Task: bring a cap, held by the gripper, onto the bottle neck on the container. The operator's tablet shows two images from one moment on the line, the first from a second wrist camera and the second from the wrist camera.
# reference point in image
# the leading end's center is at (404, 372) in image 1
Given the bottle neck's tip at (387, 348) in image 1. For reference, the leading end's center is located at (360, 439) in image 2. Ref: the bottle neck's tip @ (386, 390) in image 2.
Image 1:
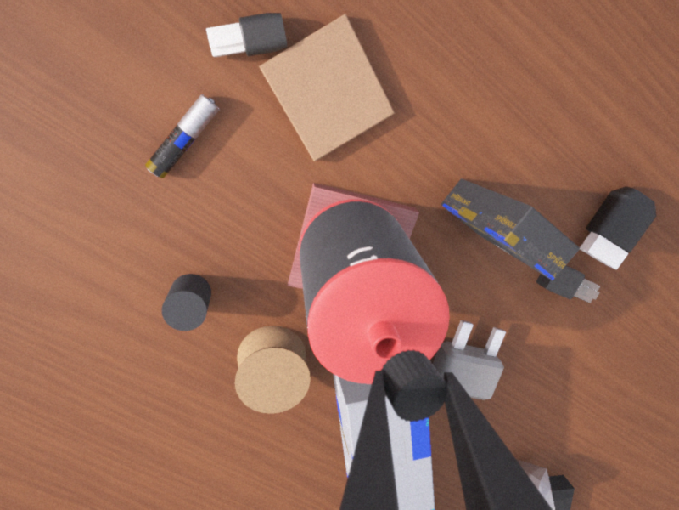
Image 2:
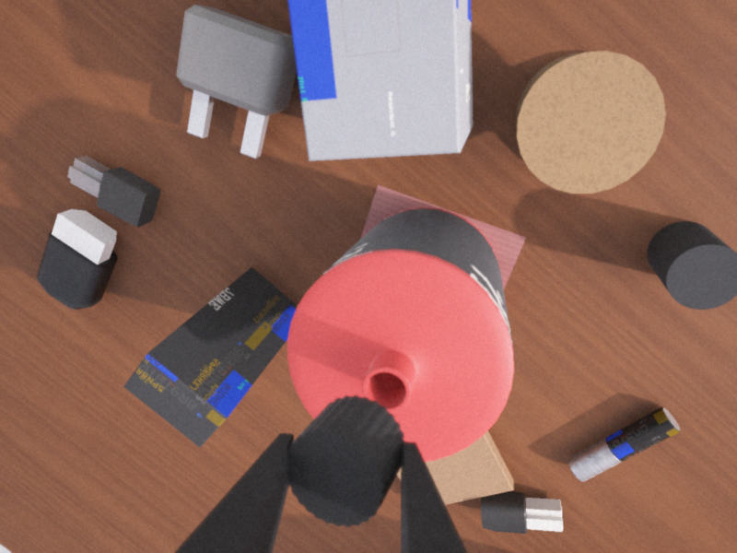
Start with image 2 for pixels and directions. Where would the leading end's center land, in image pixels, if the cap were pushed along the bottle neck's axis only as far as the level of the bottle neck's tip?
(376, 397)

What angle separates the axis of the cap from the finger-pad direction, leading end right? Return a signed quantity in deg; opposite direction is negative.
18

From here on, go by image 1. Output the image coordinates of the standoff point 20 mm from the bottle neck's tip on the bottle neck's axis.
(399, 382)

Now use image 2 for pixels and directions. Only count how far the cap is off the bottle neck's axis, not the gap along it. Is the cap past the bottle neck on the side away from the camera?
Yes

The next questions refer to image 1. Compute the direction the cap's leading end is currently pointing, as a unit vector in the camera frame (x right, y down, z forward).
[-0.28, -0.42, 0.87]

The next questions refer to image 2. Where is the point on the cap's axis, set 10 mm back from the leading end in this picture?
(340, 467)

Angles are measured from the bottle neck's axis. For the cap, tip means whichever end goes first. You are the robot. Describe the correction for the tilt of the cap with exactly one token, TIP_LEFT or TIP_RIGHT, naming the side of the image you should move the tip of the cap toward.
TIP_LEFT

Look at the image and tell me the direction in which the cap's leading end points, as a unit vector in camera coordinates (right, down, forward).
[0.35, -0.24, 0.91]

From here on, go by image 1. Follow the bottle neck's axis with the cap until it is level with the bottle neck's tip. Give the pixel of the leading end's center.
(393, 343)
